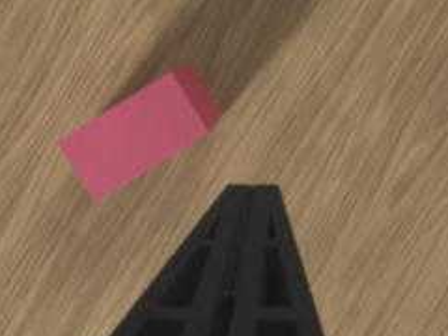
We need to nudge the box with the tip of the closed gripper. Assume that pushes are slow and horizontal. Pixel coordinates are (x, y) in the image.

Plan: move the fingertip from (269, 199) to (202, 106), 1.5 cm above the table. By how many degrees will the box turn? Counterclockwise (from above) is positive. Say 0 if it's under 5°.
27
